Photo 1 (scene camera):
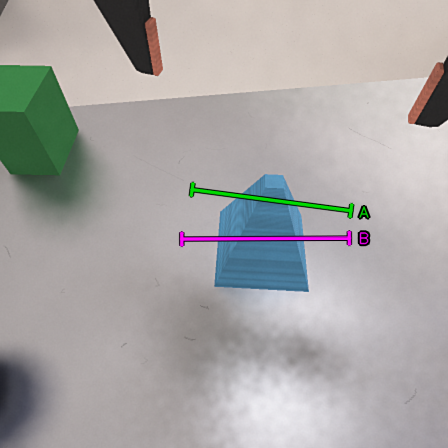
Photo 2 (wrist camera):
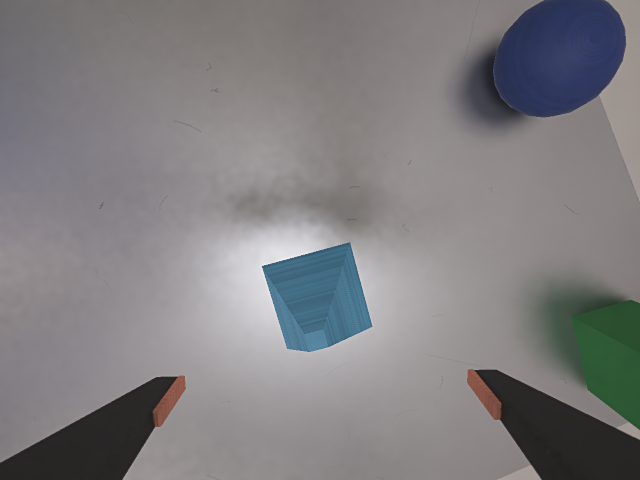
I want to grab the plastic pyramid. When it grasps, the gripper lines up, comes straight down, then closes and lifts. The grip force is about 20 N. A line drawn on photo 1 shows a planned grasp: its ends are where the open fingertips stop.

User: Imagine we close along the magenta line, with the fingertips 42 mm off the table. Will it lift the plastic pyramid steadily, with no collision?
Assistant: No.
